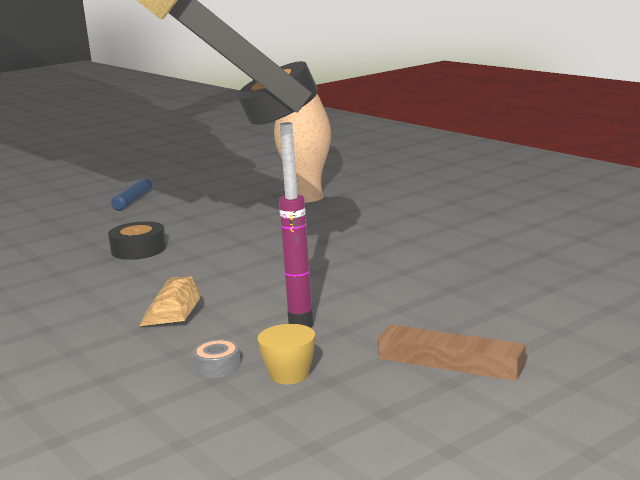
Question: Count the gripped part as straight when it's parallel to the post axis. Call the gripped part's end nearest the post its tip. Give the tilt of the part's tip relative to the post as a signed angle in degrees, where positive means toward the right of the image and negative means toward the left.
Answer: +21°

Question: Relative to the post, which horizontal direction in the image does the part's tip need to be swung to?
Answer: Left

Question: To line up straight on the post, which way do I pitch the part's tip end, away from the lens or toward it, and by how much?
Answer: Toward the lens, 5°

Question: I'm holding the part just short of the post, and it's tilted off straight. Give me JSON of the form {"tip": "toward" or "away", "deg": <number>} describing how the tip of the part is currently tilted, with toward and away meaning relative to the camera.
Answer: {"tip": "away", "deg": 5}
